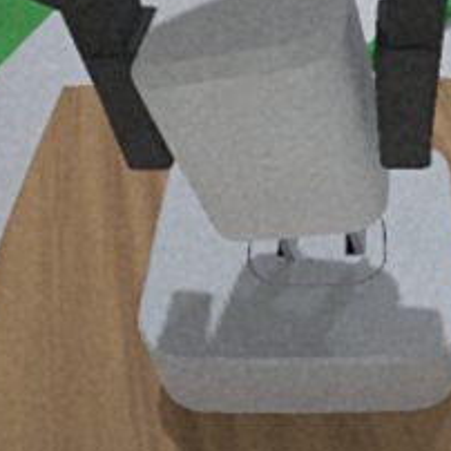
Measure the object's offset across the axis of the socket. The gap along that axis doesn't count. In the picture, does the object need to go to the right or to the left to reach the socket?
It needs to go to the left.
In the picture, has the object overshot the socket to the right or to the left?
It has overshot to the right.
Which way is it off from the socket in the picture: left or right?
Right
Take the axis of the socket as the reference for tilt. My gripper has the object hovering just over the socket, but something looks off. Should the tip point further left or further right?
Further left.
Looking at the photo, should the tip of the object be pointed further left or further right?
It should be pointed further left.
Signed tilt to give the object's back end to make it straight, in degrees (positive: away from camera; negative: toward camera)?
+2°
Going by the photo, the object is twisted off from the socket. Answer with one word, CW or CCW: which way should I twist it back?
CCW
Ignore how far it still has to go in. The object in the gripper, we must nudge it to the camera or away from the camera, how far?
Away from the camera, 4 mm.
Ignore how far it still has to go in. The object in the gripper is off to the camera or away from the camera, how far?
To the camera, 4 mm.
